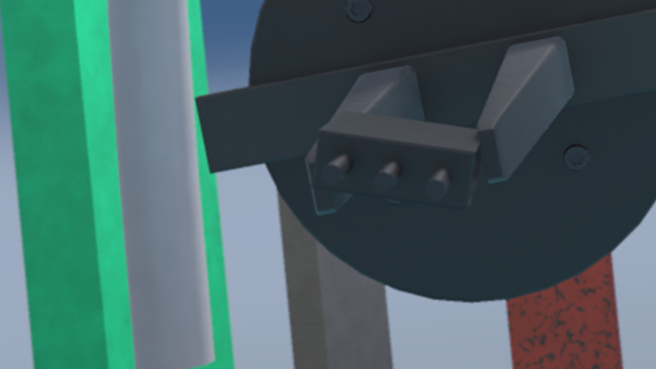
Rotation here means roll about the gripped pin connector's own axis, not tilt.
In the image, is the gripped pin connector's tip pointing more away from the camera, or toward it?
toward
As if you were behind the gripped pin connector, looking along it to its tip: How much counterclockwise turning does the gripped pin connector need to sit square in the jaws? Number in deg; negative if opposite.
-19
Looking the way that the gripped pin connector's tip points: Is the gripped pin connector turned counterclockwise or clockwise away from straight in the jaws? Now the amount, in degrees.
counterclockwise, 19°
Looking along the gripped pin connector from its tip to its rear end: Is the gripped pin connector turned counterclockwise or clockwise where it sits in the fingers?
clockwise
